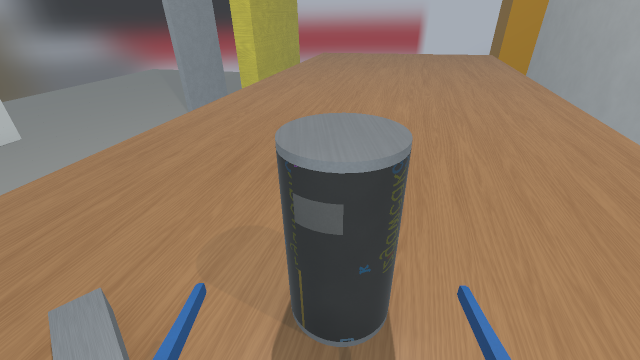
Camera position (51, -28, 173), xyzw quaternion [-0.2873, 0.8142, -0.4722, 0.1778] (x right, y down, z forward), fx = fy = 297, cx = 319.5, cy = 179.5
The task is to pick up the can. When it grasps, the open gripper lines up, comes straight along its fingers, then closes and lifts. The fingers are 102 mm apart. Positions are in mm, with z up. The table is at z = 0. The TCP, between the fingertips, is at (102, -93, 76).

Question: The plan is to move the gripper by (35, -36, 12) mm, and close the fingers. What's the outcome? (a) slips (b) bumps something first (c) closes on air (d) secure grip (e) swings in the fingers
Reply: d
